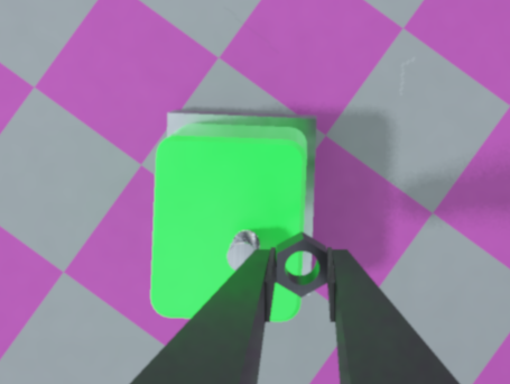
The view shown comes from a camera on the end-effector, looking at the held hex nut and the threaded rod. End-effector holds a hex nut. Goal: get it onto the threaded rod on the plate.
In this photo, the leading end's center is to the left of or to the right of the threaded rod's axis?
right
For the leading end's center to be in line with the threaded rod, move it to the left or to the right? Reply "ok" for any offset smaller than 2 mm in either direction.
left
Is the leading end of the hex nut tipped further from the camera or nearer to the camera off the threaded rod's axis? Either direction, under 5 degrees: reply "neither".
neither
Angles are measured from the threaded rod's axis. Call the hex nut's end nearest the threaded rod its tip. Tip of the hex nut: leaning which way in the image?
Left
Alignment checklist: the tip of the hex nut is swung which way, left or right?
left
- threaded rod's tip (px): (241, 257)
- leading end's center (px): (300, 259)
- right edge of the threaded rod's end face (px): (256, 260)
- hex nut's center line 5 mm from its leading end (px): (302, 268)
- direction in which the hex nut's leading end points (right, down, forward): [-0.08, -0.02, 1.00]
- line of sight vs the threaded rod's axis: 18 degrees
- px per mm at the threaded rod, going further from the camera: 5.1
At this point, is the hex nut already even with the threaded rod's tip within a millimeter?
yes
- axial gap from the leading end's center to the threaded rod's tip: 0.6 mm
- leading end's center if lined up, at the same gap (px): (241, 258)
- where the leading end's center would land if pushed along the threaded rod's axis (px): (300, 258)
